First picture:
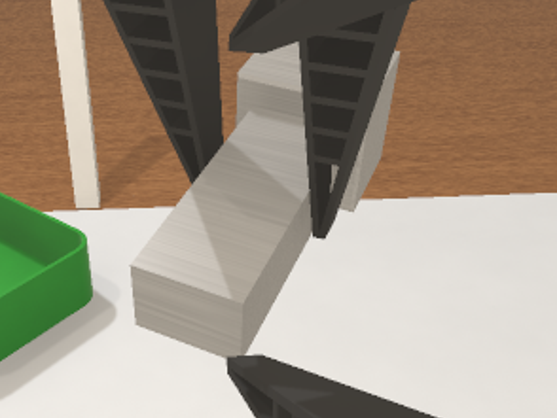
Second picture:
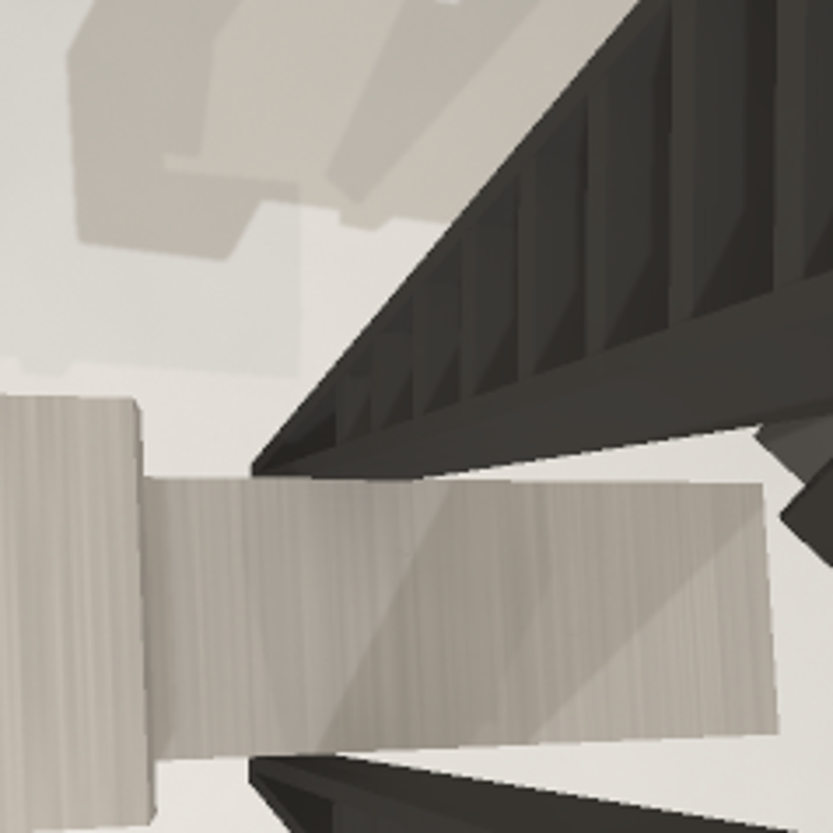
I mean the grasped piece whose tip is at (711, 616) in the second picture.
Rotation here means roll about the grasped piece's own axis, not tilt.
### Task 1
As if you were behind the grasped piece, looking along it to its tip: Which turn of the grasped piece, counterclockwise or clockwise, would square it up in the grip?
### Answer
Clockwise
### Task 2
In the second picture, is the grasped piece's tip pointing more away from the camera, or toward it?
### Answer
Away
